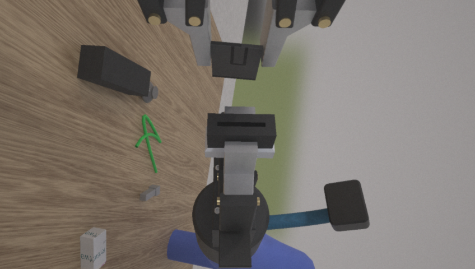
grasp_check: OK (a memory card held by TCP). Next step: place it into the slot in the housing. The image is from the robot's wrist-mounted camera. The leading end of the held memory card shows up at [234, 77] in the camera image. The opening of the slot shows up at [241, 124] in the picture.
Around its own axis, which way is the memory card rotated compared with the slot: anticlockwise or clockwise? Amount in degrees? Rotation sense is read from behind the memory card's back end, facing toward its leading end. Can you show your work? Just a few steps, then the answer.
Across its leading end, its midline runs from [212, 75] to [255, 79]
Matched to the slot, that would run from [212, 76] to [255, 77]
So it's rolled about 5° clockwise
Answer: 5 degrees clockwise
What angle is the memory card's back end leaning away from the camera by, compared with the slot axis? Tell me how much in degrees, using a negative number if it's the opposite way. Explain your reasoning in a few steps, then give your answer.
Leading end at [234, 77]
30 mm back along its center line: [236, 47]
If it were straight, that would be at [236, 34]
The difference has a component of 11.0 px nearer to the camera
At about 1.52 px/mm, that's 11.0 / 1.52 = 7.2 mm
Its back end leans asin(7.2 / 30) = 14° that way, so its leading end points further from the camera
Answer: -14
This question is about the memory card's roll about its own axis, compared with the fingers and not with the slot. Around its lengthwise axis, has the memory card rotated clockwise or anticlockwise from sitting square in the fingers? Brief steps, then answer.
Across its leading end, its midline runs from [212, 75] to [255, 79]
Square in the fingers, that would run from [212, 76] to [255, 77]
So it's rolled about 5° clockwise
Answer: Clockwise
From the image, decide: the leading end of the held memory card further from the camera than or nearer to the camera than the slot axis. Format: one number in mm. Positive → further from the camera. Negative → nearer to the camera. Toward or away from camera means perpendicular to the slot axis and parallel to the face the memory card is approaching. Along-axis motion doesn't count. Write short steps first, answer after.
Leading end at [234, 77], slot at [241, 124]
Gap along the axis ≈ 0.5 mm
Pushed straight in, it lands at [234, 77]
Its miss has a component of 45.7 px further from the camera
Scale that way ≈ 1.51 px/mm
Offset = 45.7 / 1.51 = 30.3 mm
Answer: 30.3
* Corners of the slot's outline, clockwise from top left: [217, 121], [265, 122], [265, 126], [217, 126]
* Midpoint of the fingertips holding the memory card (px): [235, 52]
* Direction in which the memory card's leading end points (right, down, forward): [-0.02, 0.27, 0.96]
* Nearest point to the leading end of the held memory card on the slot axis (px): [241, 123]
